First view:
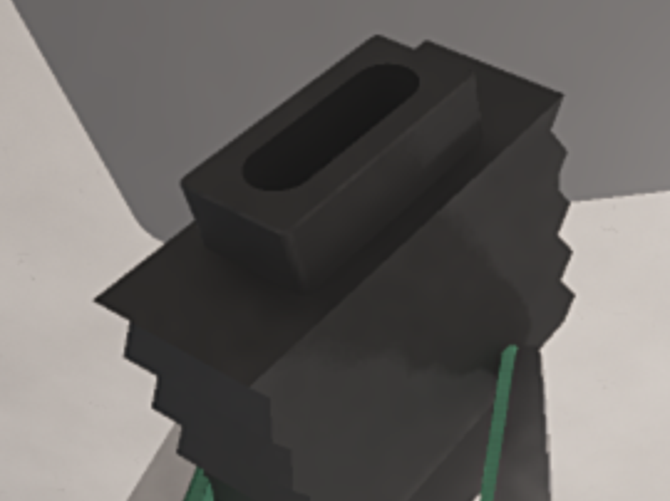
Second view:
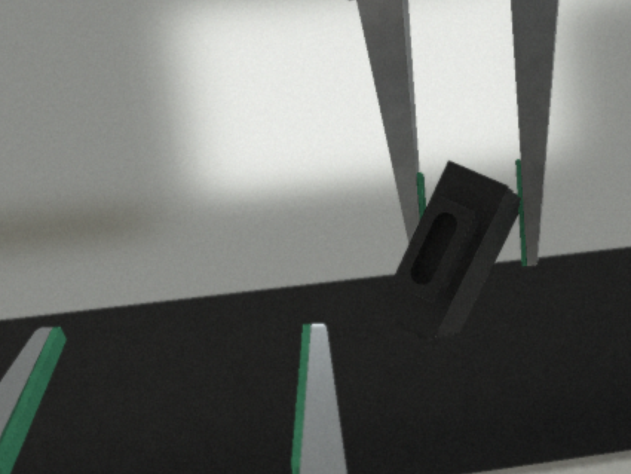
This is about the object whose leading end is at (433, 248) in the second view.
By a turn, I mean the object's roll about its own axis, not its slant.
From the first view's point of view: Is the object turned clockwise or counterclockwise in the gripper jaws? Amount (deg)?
30.1° clockwise
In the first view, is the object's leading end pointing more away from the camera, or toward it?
toward
